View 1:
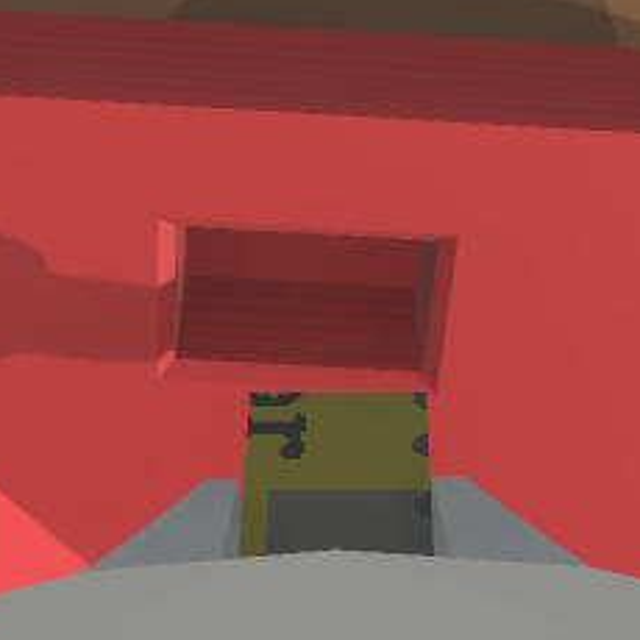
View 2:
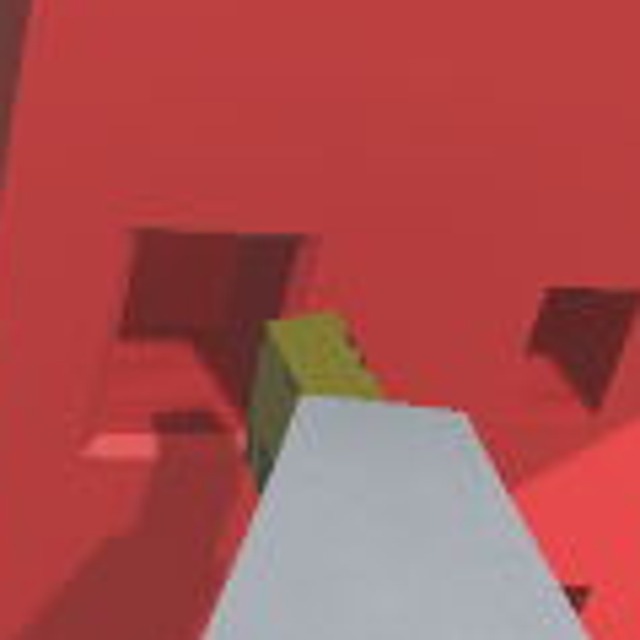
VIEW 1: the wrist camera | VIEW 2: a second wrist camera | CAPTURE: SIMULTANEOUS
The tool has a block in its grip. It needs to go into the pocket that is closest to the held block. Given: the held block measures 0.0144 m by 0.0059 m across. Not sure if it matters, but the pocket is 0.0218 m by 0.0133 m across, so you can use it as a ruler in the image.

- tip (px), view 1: [338, 408]
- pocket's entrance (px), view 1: [302, 309]
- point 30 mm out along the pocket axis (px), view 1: [297, 546]
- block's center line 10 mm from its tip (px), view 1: [337, 501]
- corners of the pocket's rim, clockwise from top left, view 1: [174, 234], [440, 249], [422, 381], [173, 367]
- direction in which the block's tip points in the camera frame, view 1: [0.03, -0.72, 0.69]
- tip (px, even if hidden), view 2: [283, 376]
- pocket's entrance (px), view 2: [199, 348]
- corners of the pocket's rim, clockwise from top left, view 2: [141, 241], [305, 247], [252, 445], [99, 445]
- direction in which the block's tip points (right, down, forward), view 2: [-0.39, -0.57, 0.73]
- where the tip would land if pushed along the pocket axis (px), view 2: [267, 319]
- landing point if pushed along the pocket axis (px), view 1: [337, 361]
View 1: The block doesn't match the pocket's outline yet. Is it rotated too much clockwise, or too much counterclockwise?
It's rotated too much counterclockwise.
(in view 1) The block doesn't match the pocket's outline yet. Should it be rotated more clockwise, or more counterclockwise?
It should be rotated more clockwise.
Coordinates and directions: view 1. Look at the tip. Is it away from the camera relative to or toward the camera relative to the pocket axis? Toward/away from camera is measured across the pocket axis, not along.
away
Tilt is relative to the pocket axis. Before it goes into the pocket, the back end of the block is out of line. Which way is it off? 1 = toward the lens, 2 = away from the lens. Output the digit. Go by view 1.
2
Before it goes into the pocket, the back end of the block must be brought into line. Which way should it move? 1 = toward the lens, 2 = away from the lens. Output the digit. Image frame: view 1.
1
